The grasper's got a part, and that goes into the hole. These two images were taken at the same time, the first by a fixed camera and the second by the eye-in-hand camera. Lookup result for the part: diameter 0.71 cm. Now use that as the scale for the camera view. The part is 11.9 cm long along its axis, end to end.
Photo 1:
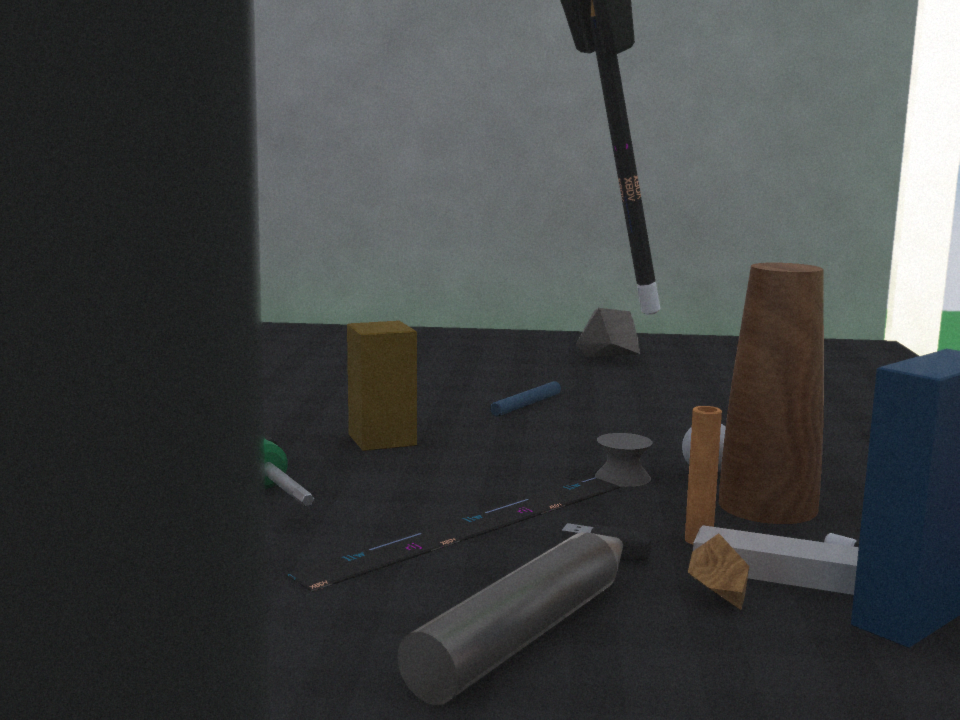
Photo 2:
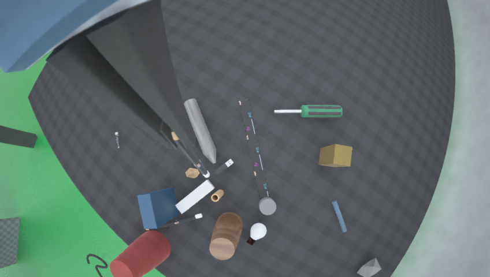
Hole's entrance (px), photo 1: (707, 409)
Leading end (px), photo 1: (651, 312)
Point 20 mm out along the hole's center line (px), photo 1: (710, 360)
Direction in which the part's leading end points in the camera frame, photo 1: [0.22, 0.91, 0.35]
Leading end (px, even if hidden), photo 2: (207, 174)
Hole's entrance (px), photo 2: (215, 197)
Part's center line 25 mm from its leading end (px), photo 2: (202, 169)
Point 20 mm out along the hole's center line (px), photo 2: (212, 200)
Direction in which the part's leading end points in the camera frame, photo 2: [0.01, 0.41, 0.91]
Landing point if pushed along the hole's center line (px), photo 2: (213, 173)
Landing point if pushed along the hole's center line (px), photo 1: (645, 421)
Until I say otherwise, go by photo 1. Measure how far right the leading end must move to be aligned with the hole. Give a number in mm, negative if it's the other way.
23.3
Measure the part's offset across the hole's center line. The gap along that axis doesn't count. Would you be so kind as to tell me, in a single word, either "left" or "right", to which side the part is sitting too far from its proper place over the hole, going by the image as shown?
left
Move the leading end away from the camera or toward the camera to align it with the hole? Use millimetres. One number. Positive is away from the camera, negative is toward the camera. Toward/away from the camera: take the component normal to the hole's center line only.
24.3
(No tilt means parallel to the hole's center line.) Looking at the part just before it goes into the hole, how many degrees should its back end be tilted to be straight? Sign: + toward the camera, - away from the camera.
-10°
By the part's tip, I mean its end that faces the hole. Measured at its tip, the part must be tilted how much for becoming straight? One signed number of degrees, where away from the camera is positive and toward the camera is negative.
-10°
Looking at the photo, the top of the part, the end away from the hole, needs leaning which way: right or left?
right
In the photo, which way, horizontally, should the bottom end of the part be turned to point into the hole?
Left
